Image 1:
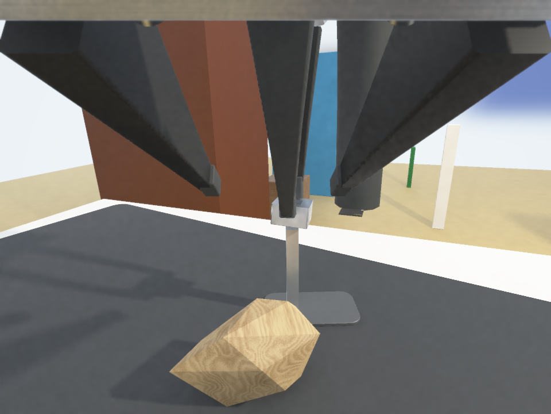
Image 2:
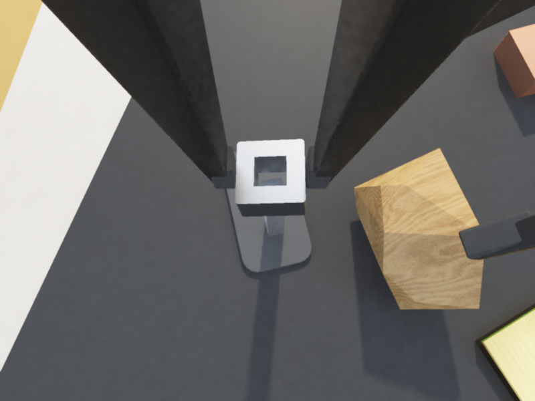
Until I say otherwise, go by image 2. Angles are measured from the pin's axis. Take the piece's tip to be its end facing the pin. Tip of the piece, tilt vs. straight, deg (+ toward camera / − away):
4.6°

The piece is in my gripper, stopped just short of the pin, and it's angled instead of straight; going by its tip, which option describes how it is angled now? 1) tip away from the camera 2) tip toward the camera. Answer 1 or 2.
2

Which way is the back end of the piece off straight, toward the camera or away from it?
Away from the camera, by 4.6°.

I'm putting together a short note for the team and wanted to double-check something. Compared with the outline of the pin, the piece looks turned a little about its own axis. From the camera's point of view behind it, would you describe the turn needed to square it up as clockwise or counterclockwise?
Counterclockwise

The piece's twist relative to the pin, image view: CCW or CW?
CW

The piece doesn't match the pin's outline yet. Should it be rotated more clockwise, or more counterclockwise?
It should be rotated more counterclockwise.

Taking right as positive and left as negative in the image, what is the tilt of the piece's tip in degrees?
4.1°
